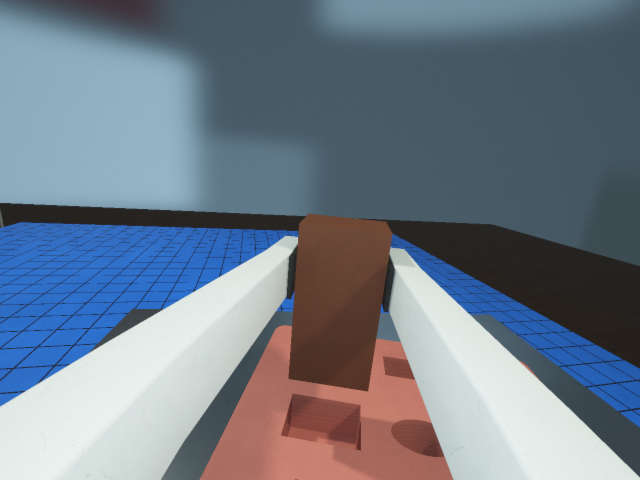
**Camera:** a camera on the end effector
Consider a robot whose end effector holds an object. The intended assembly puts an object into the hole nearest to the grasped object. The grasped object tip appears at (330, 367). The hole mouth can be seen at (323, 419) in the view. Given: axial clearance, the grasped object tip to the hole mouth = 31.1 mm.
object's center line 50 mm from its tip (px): (341, 266)
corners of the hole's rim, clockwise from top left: (292, 393), (360, 404), (361, 450), (280, 435)
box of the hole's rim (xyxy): [280, 393, 361, 450]
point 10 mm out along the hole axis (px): (325, 402)
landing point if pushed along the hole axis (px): (324, 420)
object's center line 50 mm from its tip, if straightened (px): (341, 266)
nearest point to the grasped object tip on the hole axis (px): (329, 365)
